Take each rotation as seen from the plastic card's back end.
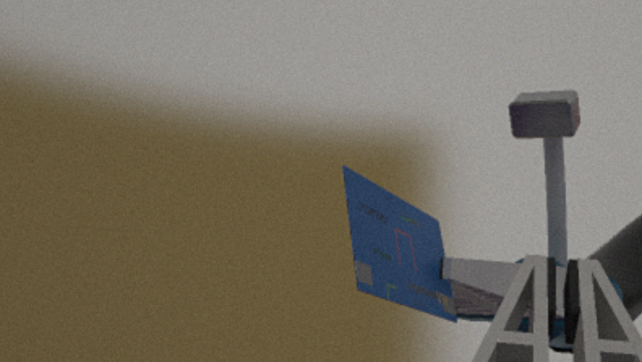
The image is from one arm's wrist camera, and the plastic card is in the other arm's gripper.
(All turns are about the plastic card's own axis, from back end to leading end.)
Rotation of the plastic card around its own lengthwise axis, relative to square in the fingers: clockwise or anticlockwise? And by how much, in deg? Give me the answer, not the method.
18 degrees clockwise
